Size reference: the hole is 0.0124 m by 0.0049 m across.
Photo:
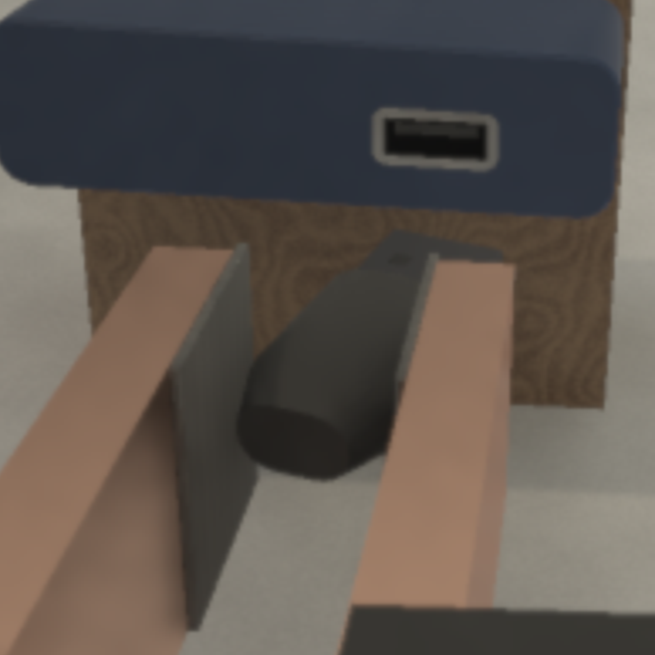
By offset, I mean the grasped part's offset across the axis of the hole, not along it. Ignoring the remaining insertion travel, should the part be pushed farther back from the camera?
No.

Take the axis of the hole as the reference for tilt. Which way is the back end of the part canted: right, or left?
It's canted left.

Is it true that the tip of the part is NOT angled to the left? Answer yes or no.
yes

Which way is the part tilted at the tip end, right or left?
Right

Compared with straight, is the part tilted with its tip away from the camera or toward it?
It's tilted with its tip toward the camera.

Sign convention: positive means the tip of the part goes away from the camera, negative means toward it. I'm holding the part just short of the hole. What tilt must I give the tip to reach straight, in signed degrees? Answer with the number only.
7

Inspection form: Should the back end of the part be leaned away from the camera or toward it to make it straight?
The back end should be leaned 7° toward the camera.

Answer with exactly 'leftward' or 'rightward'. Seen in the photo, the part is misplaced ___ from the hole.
rightward

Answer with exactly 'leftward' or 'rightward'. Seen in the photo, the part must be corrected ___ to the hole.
leftward
